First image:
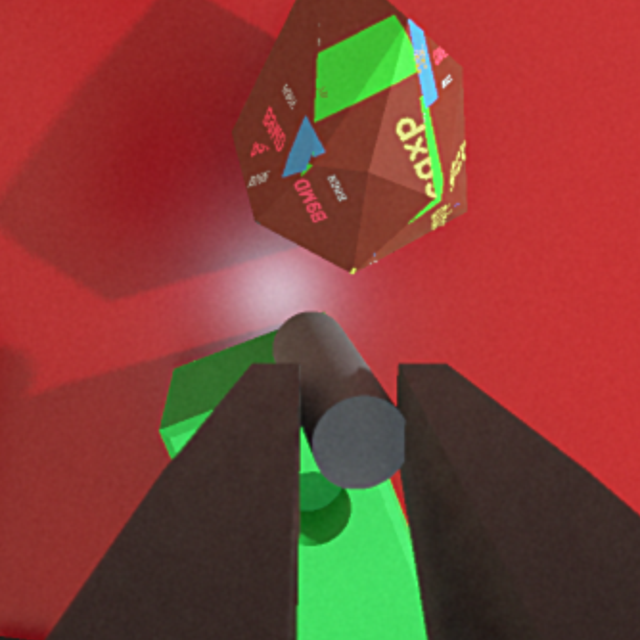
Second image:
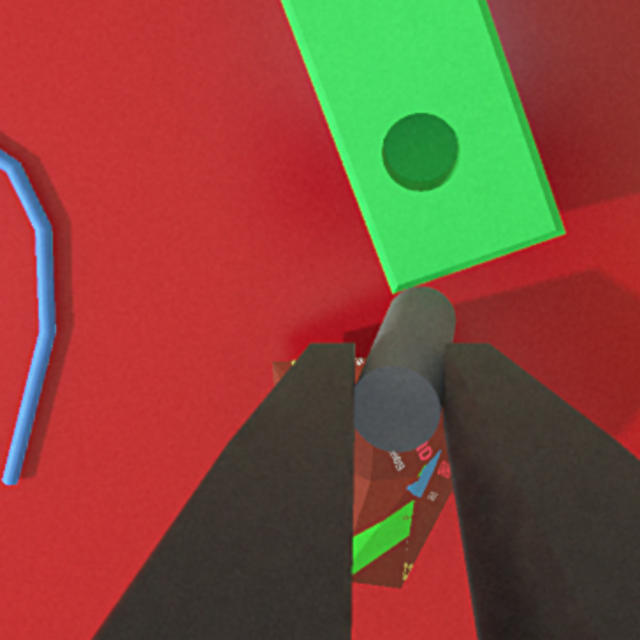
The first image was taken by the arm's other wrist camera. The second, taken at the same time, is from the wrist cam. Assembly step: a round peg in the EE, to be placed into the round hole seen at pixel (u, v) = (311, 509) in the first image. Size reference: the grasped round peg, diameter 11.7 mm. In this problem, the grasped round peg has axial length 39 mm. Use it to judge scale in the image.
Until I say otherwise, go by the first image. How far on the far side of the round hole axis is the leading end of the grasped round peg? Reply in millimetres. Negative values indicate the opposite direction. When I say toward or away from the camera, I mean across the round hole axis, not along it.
-28.0
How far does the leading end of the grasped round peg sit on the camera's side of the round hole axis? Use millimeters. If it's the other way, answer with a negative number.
28.0
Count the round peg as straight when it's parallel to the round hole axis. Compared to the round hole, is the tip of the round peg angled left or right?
Left.
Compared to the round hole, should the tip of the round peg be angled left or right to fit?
Right.
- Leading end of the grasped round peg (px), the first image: (309, 347)
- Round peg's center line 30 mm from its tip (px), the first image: (346, 415)
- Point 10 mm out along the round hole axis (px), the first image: (315, 539)
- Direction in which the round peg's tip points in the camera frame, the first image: [-0.15, -0.18, 0.97]
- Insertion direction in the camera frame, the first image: [-0.06, -0.19, 0.98]
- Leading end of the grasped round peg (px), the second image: (421, 319)
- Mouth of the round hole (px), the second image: (421, 152)
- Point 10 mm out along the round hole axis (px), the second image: (421, 159)
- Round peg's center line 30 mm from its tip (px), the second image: (402, 383)
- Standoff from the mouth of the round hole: 1.8 mm
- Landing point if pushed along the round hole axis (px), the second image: (421, 316)
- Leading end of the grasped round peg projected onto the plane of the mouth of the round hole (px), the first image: (309, 343)
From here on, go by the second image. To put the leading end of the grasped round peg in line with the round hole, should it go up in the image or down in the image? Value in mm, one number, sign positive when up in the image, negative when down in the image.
28.3
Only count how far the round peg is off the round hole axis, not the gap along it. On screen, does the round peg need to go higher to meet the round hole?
Yes
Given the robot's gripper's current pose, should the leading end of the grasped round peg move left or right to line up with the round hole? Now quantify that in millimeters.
Left, 0.4 mm
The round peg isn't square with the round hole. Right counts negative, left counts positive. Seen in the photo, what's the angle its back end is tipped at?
5°
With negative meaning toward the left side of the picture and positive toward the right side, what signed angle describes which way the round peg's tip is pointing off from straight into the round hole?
+5°
